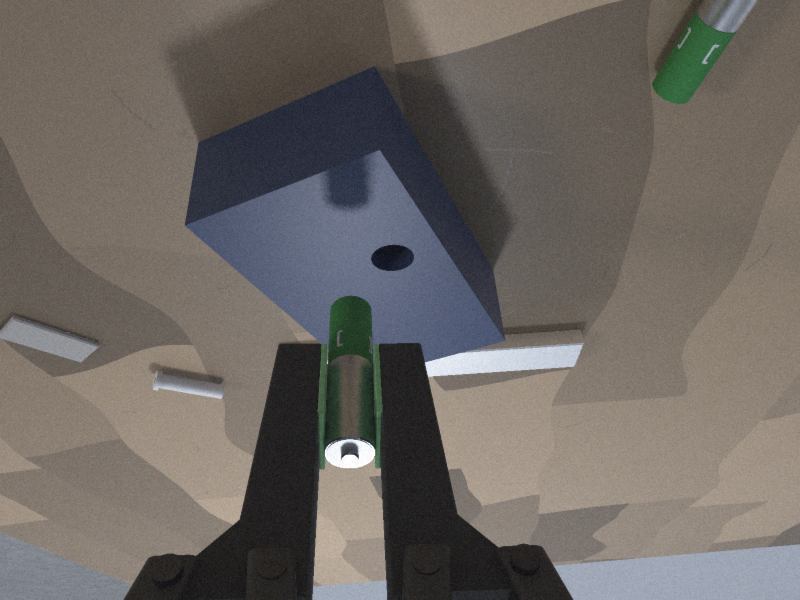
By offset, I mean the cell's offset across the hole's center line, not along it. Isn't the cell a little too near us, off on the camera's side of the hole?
Yes
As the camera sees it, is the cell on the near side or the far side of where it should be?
the near side
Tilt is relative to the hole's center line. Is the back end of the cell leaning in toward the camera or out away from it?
toward
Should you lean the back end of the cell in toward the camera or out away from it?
away
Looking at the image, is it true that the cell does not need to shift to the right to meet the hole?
No
